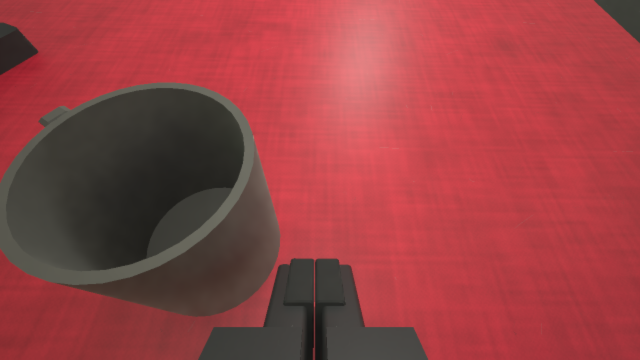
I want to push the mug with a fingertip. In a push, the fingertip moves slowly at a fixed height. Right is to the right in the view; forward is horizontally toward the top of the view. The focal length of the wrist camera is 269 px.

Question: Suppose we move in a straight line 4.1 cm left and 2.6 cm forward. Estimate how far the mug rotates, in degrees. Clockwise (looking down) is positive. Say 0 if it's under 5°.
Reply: 0
